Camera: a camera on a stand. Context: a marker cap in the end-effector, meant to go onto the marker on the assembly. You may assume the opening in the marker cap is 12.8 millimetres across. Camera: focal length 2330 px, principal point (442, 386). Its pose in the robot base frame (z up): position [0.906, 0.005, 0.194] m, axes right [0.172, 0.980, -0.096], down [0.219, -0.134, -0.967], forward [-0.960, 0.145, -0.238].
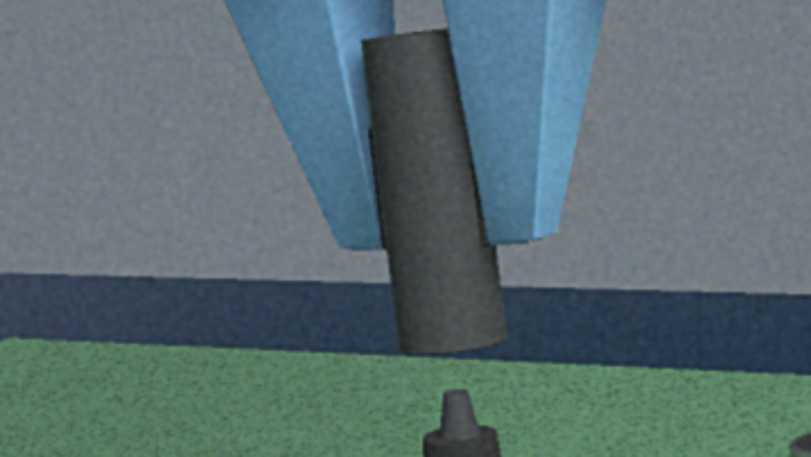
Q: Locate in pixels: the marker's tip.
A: (455, 392)
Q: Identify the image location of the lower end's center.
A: (452, 345)
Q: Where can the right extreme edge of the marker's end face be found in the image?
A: (468, 390)
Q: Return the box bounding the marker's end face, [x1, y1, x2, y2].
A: [443, 388, 468, 395]
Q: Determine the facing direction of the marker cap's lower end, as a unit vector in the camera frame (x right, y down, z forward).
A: [0.12, 0.98, 0.17]
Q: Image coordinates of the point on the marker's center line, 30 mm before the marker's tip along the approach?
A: (433, 168)
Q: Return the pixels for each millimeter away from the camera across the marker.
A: 1.8
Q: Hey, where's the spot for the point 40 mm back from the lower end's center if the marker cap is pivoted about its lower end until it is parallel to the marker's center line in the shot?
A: (423, 48)
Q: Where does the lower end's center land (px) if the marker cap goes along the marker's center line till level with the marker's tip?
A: (456, 381)
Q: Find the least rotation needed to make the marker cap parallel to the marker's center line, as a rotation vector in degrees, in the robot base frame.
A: [-1, 4, 0]
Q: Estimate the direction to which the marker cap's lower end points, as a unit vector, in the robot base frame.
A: [0.07, 0.01, -1.00]
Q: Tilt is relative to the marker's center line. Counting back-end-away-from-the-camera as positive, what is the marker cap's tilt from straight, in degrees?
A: 4 degrees
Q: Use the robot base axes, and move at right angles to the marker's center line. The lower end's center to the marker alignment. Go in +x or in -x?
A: +x
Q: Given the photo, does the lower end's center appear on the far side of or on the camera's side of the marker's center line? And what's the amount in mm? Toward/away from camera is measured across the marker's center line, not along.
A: far side, 6.0 mm
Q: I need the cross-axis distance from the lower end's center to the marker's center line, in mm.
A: 6.0 mm
